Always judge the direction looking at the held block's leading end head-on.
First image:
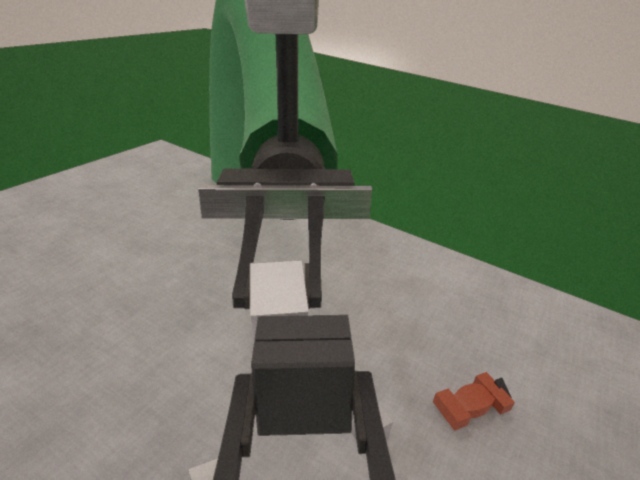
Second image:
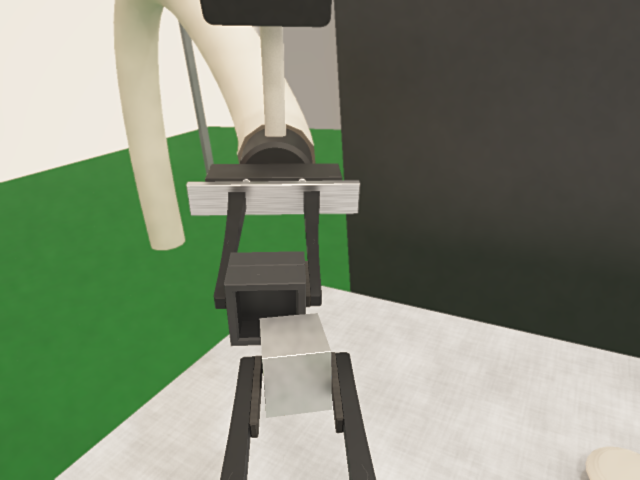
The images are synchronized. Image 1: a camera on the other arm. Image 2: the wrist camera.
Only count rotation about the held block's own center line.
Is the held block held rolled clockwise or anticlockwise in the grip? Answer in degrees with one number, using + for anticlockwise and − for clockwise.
-0.6
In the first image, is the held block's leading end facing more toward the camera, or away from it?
toward
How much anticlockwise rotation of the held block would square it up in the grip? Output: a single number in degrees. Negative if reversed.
0.6
